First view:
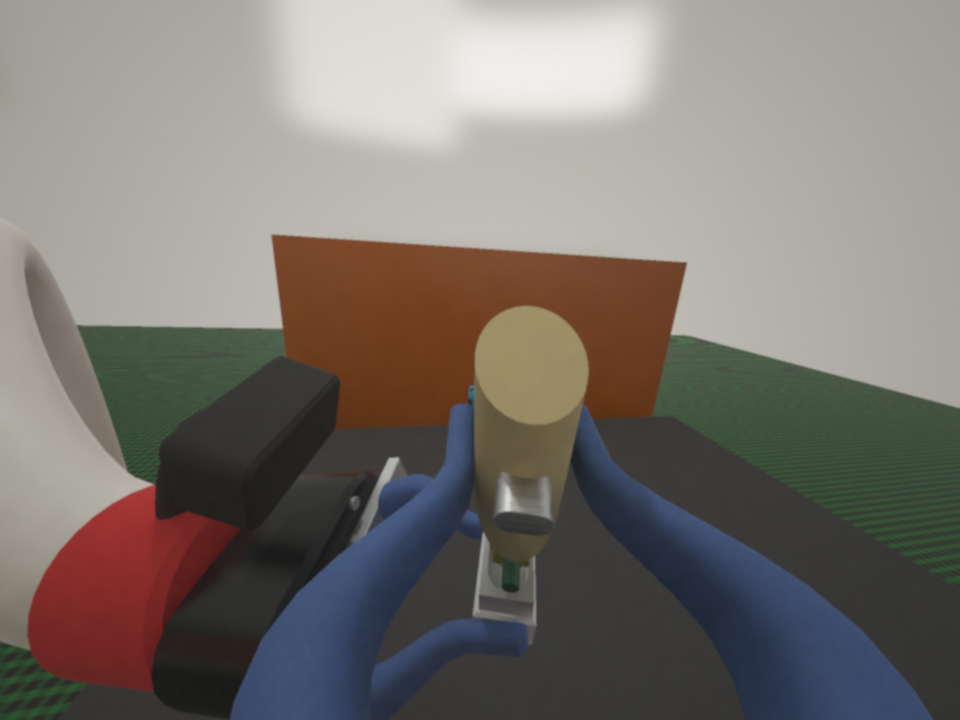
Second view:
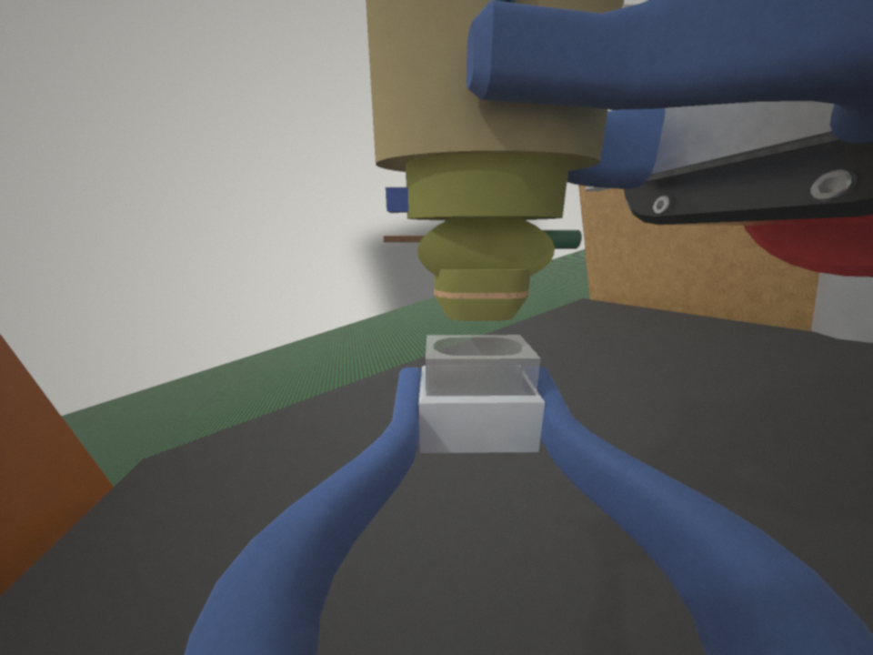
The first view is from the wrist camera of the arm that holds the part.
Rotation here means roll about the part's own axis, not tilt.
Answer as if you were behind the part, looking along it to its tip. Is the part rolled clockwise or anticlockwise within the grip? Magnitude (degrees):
clockwise, 8°
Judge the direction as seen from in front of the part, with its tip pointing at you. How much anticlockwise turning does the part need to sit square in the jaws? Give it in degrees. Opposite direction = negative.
-8
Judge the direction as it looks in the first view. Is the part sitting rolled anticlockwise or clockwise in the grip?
clockwise
